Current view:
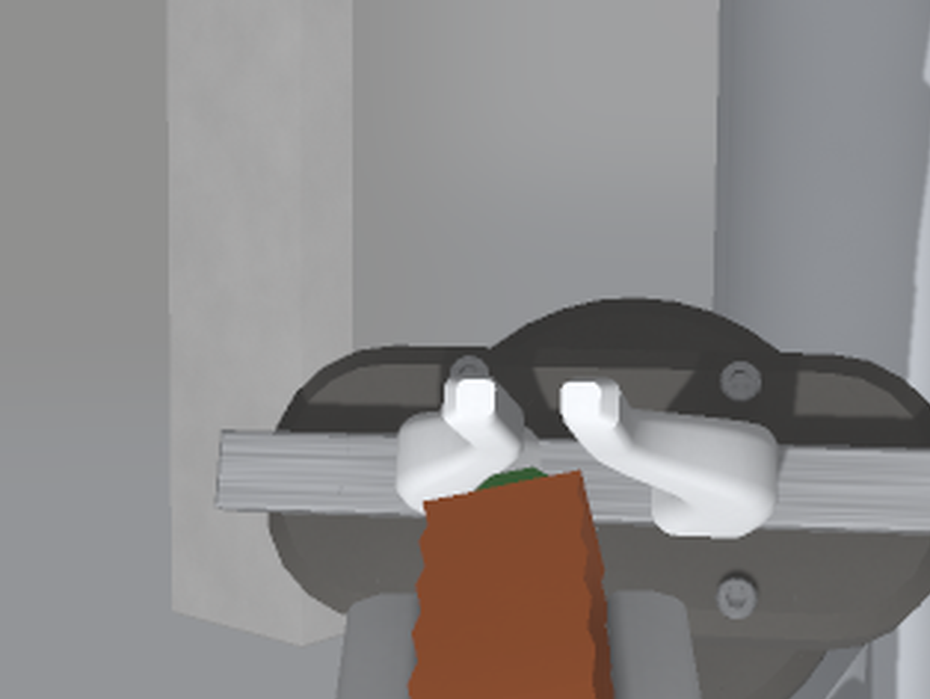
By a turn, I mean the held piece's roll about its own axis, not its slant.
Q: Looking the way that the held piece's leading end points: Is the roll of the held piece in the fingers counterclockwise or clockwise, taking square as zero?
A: counterclockwise

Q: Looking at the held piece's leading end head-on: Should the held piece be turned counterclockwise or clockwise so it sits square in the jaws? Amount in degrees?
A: counterclockwise, 11.9°
